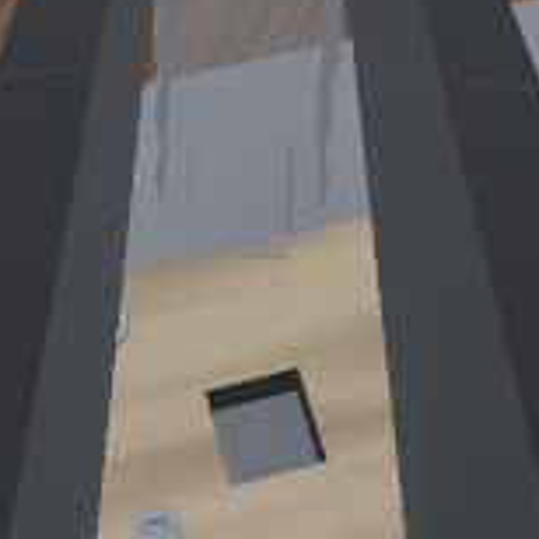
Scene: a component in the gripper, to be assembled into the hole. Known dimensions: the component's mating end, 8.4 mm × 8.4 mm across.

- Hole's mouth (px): (265, 425)
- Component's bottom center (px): (238, 230)
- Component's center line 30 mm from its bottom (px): (246, 35)
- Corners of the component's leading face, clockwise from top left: (209, 202), (268, 204), (268, 258), (207, 257)
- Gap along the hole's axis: 25.6 mm
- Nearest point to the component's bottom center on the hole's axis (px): (274, 297)
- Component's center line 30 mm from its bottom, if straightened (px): (246, 35)
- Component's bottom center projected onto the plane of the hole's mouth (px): (233, 362)
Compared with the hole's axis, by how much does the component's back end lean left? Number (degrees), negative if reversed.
0
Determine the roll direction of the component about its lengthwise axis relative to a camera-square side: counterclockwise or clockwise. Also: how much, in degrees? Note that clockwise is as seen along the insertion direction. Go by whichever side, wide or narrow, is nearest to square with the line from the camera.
Counterclockwise, 1°
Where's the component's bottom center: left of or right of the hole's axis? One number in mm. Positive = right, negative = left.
-3.4
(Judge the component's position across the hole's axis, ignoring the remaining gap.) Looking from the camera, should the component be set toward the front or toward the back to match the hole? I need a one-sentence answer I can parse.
It should be set toward the front.
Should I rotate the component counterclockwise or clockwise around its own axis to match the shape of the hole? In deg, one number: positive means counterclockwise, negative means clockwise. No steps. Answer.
16
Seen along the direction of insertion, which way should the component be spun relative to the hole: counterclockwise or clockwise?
It should be spun counterclockwise.
